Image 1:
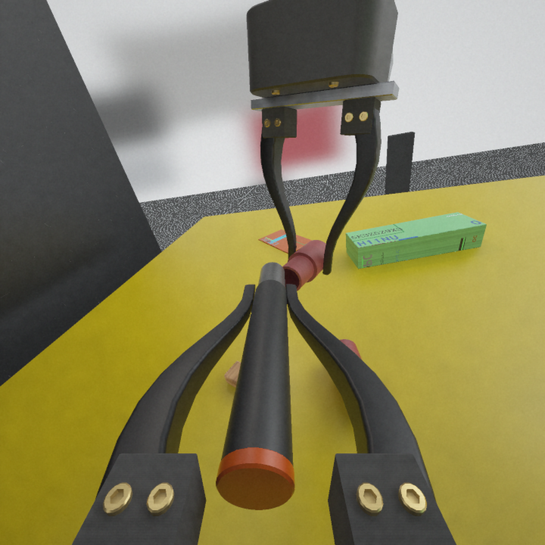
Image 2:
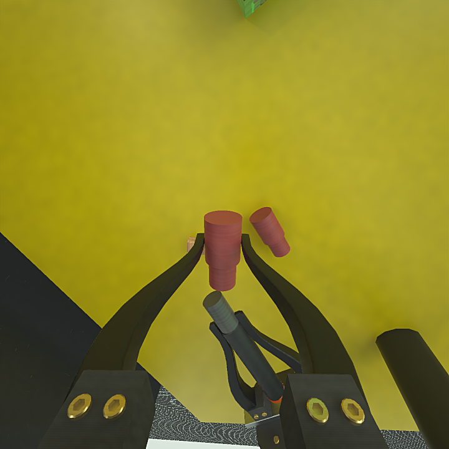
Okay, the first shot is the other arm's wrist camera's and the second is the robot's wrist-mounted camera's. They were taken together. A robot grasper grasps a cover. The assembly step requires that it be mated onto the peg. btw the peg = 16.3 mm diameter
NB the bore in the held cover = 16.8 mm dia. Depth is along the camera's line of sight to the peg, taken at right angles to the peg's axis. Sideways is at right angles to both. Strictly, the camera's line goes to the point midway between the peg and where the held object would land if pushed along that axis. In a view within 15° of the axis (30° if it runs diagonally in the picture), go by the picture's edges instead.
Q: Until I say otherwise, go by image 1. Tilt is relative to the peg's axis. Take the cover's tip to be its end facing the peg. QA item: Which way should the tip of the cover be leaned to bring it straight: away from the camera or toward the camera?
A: The tip should be leaned 3.5° toward the camera.
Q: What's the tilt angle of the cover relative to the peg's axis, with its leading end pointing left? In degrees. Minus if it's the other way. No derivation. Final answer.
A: +29.1
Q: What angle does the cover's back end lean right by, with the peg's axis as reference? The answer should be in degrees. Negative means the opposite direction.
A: +29.1
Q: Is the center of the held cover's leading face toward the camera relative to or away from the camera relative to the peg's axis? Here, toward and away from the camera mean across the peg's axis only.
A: away
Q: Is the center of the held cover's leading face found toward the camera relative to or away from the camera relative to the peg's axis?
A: away
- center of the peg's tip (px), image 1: (272, 273)
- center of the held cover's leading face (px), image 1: (288, 279)
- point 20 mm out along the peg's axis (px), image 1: (273, 262)
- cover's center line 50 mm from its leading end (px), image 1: (315, 255)
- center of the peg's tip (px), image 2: (212, 298)
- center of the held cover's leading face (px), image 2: (222, 282)
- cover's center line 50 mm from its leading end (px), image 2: (223, 222)
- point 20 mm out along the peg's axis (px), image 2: (198, 278)
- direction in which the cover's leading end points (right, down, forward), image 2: [-0.01, 0.91, 0.40]
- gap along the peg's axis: 5.0 mm
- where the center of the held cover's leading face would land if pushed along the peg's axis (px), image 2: (225, 287)
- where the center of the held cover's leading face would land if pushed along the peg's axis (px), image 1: (288, 282)
